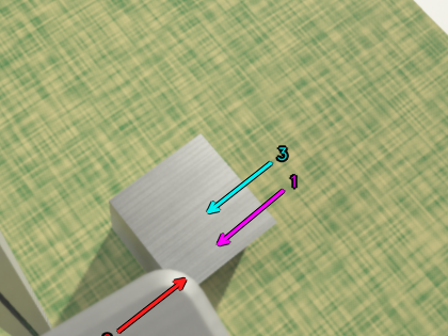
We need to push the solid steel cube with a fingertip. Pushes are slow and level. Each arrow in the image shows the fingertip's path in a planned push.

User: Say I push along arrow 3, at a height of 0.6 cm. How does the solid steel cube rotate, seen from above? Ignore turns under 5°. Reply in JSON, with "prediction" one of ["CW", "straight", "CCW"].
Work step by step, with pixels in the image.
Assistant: The push goes from (270, 163) to (209, 211).
In the image, it goes mostly left.
The center of mass is at (185, 225). Projected to the push's height, it's at (181, 233).
The push's line passes through the center of mass.
Pushing left, through the center of mass, slides it with almost no turn.
Answer: {"prediction": "straight"}
